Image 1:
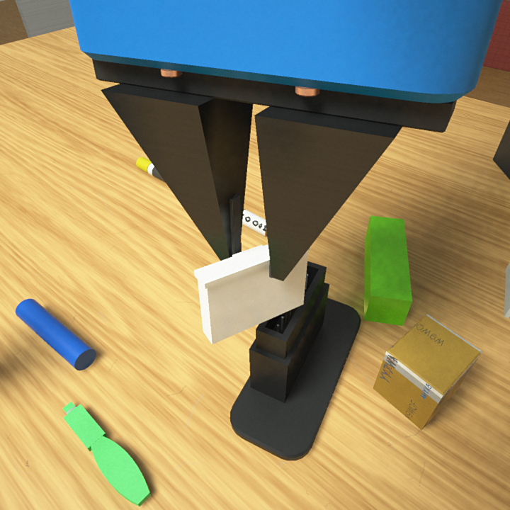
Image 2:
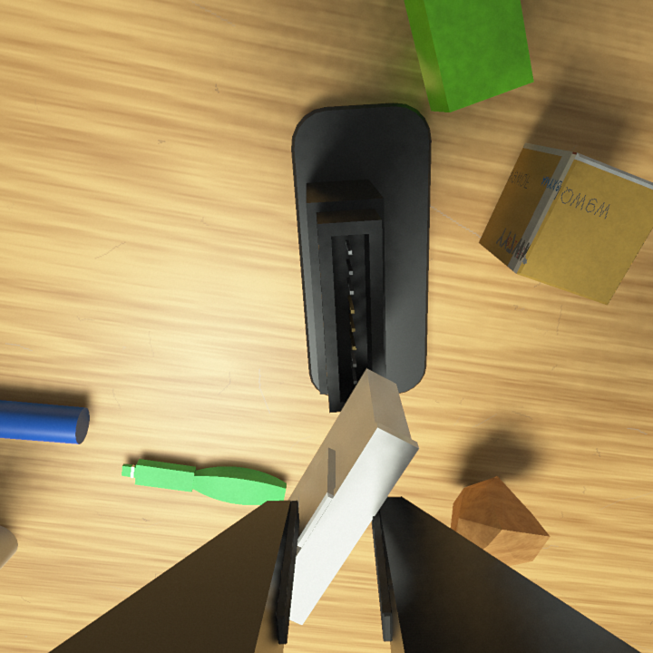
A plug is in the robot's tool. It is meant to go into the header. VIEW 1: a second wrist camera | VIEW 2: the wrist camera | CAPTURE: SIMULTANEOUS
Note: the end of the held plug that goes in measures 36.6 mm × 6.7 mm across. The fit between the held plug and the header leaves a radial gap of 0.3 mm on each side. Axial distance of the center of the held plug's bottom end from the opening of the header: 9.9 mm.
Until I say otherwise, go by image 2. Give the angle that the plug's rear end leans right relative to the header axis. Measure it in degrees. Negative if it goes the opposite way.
-2.2
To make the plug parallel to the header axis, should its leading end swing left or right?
Left
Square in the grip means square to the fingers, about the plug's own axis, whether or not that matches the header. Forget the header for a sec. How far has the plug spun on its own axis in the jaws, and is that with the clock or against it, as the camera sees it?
31.2 degrees with the clock
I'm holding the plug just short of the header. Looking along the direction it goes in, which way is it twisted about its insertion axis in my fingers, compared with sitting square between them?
Clockwise
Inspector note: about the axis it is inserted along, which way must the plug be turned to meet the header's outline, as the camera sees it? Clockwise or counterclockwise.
counterclockwise
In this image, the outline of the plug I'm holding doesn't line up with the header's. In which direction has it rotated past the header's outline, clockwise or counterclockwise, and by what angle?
Clockwise, 31.5°.
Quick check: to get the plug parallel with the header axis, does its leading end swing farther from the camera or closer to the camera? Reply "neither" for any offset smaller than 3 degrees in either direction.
Closer
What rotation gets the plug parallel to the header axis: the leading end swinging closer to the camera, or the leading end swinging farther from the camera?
Closer
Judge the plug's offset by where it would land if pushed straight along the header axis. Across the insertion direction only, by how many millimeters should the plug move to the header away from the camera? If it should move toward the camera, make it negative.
-23 mm
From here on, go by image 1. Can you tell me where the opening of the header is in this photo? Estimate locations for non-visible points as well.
[293, 296]
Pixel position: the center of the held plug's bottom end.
[255, 318]
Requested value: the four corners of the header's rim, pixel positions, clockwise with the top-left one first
[302, 263], [319, 269], [282, 334], [264, 326]
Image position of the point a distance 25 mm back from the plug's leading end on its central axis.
[255, 260]
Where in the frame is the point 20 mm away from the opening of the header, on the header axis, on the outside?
[296, 259]
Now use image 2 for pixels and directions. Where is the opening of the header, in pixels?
[353, 323]
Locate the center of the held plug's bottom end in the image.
[337, 447]
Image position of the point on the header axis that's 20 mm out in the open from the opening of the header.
[363, 369]
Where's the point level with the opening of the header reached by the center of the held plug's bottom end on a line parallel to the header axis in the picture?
[334, 421]
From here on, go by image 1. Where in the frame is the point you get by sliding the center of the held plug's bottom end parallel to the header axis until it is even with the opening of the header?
[255, 334]
